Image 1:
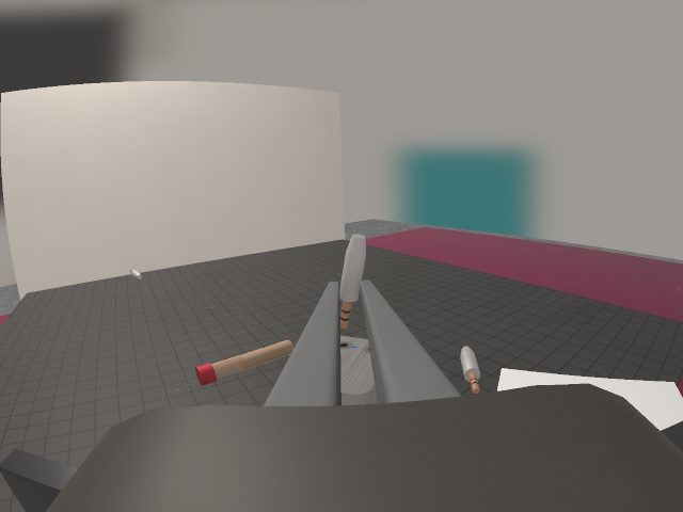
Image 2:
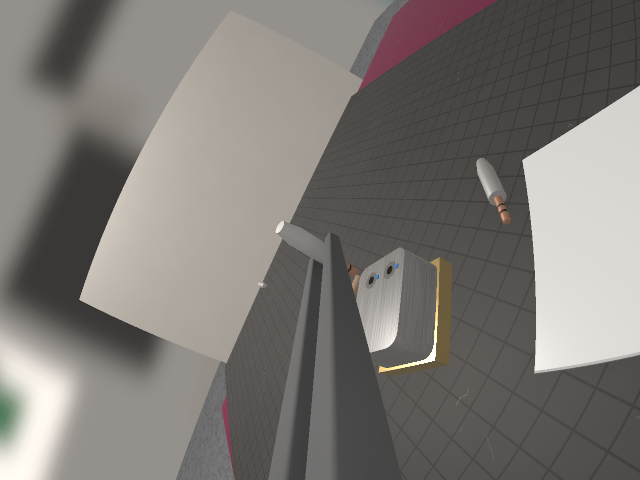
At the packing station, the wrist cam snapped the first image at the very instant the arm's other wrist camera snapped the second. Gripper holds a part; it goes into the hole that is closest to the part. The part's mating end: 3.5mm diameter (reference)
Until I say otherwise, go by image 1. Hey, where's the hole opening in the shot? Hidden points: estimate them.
(343, 345)

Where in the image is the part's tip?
(343, 327)

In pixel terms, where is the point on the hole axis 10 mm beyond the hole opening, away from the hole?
(342, 323)

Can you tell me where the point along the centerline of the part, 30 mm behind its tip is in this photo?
(354, 260)

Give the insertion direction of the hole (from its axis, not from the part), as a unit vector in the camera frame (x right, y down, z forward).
[0.04, 0.97, 0.22]

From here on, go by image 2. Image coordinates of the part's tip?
(355, 272)

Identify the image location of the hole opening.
(371, 280)

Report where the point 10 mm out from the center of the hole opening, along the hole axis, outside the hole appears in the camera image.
(352, 271)

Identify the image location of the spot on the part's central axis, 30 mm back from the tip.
(300, 239)

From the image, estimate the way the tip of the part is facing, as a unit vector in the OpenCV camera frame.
[0.75, 0.46, 0.48]

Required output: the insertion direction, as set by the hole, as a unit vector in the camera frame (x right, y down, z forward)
[0.86, 0.41, 0.30]

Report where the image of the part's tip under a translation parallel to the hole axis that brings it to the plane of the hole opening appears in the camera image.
(371, 279)

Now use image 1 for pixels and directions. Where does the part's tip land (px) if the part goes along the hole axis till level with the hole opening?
(343, 344)

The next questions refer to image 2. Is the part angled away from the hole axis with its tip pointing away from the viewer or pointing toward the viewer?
Away

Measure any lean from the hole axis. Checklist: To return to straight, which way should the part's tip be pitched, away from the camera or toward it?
The tip should be pitched 12° toward the camera.

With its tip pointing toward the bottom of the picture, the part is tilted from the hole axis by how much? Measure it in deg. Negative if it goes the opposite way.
5
